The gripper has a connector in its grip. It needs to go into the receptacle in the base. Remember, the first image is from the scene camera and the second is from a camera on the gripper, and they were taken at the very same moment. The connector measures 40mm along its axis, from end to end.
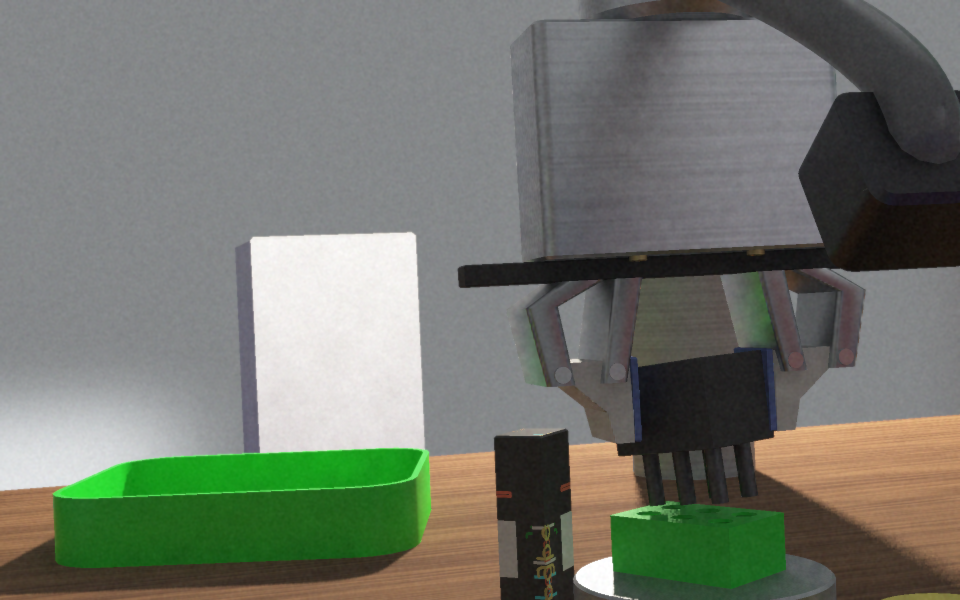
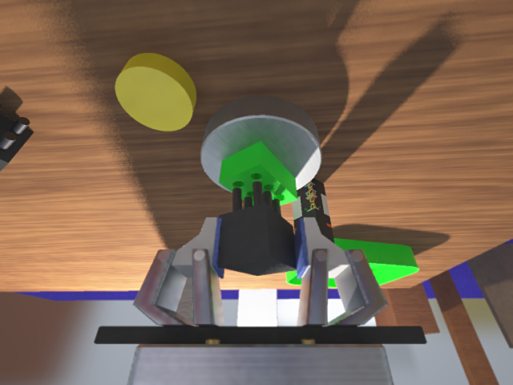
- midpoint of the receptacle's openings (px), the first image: [696, 513]
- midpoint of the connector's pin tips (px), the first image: [703, 500]
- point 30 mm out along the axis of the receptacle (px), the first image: [691, 408]
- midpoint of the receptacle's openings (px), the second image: [260, 191]
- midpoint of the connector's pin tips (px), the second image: [257, 195]
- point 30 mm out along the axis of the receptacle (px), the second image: [259, 240]
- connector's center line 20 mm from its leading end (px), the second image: [259, 229]
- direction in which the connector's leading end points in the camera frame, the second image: [-0.07, -0.88, 0.47]
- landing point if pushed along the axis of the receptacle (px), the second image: [257, 189]
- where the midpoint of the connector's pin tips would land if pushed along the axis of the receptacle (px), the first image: [703, 514]
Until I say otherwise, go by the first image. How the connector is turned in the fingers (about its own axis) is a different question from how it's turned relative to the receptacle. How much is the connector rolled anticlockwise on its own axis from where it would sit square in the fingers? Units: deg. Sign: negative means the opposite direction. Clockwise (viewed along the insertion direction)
26
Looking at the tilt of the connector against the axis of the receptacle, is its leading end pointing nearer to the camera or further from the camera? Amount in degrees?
4° nearer
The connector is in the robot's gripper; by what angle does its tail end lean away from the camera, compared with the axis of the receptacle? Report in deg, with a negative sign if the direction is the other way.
4
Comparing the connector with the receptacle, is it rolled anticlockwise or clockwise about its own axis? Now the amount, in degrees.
8° clockwise
